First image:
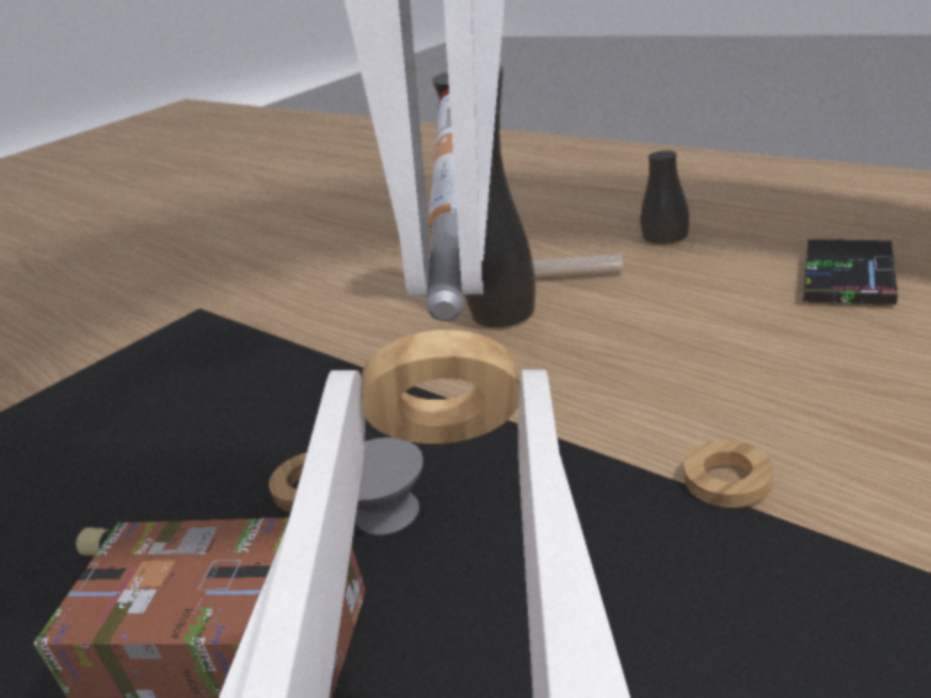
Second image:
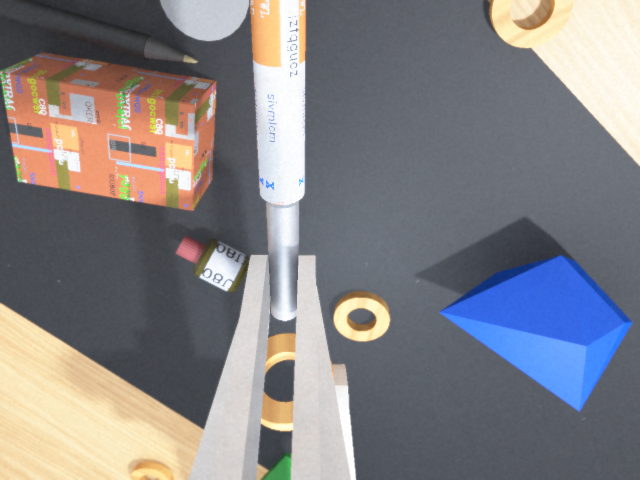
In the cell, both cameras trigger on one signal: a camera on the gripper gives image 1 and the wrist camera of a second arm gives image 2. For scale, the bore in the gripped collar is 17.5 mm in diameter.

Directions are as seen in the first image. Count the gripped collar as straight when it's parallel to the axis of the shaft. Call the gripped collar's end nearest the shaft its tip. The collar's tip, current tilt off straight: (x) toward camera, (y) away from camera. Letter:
x
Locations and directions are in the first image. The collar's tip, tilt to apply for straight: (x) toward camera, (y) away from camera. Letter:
y
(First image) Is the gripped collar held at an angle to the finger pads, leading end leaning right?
No
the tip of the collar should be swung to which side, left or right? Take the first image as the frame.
right
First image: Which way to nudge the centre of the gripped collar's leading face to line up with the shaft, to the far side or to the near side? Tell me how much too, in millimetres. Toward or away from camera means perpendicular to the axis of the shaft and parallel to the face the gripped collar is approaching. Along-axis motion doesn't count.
1.8 mm to the far side
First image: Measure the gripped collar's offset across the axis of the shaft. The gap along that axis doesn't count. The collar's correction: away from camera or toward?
Away from the camera.
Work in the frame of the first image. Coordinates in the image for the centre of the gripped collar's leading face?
(439, 376)
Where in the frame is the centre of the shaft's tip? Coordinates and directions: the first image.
(444, 310)
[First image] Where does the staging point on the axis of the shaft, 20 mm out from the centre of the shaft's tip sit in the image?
(441, 362)
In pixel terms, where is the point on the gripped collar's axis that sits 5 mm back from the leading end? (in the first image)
(441, 397)
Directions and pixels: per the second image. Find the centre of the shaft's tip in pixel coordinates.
(285, 314)
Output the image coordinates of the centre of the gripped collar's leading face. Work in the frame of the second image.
(286, 376)
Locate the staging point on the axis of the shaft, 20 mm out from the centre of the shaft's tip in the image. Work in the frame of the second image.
(286, 357)
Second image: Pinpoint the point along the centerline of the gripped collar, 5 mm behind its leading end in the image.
(287, 381)
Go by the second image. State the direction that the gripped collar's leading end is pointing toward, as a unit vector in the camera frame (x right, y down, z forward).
[-0.05, -0.58, -0.82]
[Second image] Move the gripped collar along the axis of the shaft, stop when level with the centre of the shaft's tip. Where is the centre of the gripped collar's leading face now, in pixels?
(284, 318)
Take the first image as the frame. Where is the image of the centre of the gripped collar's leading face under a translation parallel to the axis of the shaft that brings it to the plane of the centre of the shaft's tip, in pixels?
(443, 304)
